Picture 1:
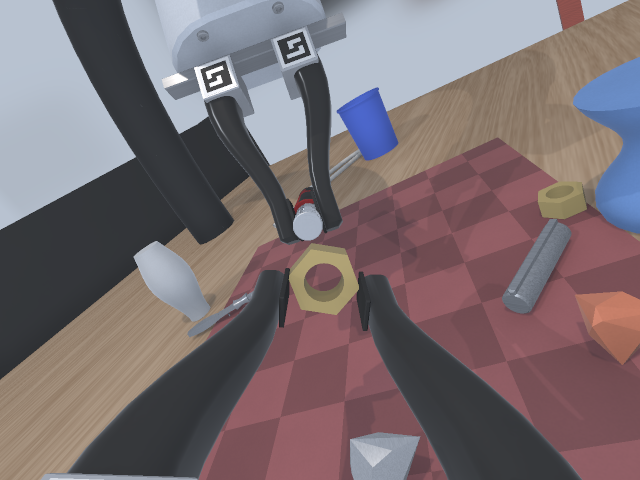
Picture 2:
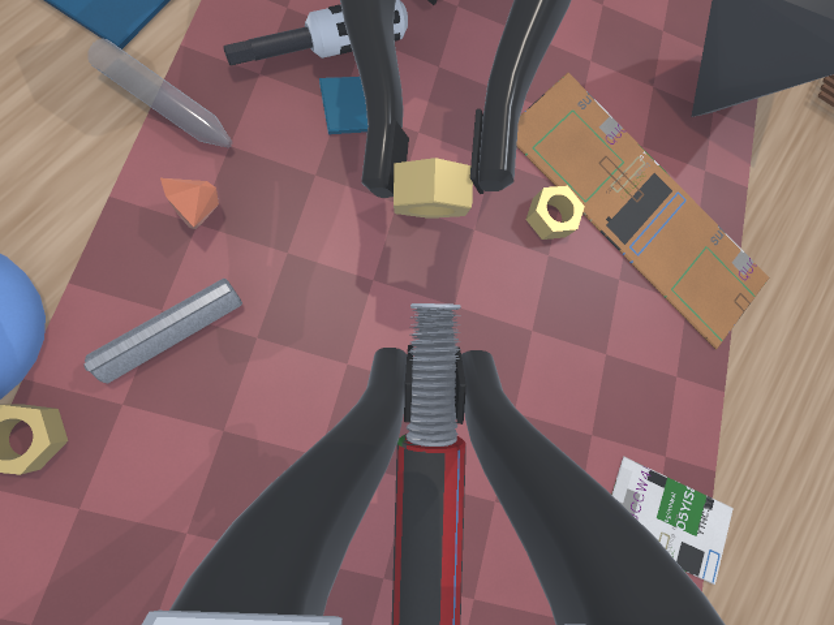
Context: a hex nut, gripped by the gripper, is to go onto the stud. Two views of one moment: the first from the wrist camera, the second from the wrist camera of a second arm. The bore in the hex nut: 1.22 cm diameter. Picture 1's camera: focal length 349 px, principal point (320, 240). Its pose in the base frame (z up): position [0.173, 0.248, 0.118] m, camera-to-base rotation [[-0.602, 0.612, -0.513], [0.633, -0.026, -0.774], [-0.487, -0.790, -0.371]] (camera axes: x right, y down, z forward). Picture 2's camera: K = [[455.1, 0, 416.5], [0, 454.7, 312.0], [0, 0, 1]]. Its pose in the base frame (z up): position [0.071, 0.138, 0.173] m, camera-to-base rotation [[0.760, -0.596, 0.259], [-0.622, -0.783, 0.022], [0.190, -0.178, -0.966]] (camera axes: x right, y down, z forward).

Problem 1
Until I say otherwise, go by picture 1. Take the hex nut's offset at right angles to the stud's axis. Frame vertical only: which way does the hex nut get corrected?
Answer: Toward the top
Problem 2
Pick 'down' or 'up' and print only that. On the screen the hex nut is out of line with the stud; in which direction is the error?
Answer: down
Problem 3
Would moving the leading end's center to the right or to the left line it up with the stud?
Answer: Left
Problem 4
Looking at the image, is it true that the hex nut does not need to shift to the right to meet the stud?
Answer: Yes
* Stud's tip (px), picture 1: (307, 226)
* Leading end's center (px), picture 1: (323, 273)
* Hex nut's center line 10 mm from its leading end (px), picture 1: (323, 282)
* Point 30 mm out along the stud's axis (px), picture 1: (306, 243)
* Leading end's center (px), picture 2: (431, 211)
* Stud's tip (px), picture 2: (435, 304)
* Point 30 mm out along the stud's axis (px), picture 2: (439, 172)
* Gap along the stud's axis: 24 mm
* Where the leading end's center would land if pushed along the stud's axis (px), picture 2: (428, 304)
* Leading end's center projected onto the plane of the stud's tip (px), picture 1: (321, 255)
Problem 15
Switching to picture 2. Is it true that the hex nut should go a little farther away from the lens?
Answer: No
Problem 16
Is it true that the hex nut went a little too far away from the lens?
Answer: Yes
